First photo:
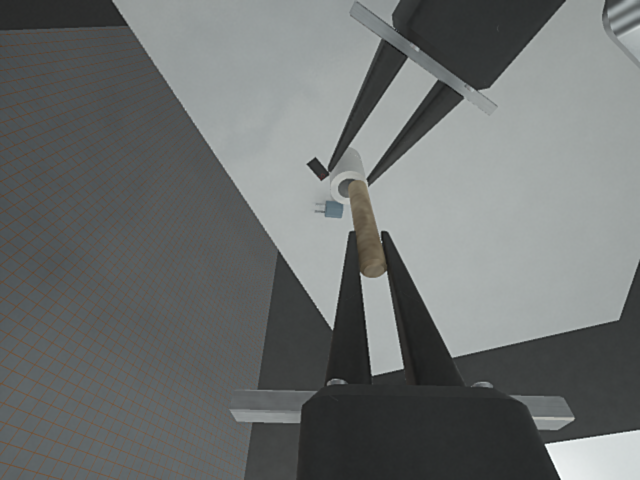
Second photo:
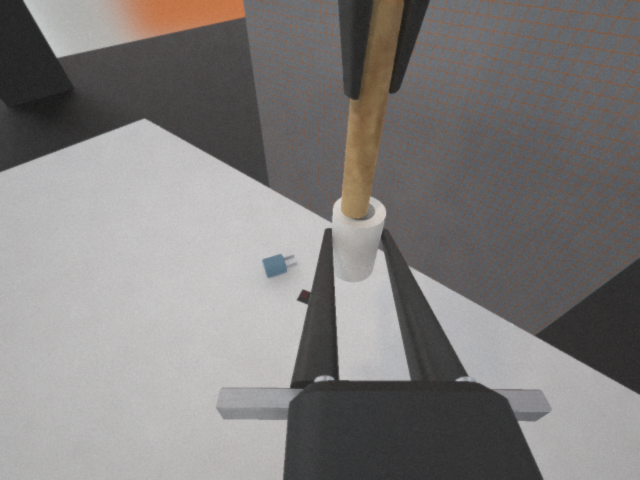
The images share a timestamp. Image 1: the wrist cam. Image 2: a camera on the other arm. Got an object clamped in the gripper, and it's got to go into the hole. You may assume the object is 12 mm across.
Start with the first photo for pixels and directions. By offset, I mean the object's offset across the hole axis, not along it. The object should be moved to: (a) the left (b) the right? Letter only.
a
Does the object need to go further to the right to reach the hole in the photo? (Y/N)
N
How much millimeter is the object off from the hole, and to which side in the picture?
5 mm to the right
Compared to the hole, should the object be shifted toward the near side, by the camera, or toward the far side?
Toward the far side, 1 mm.
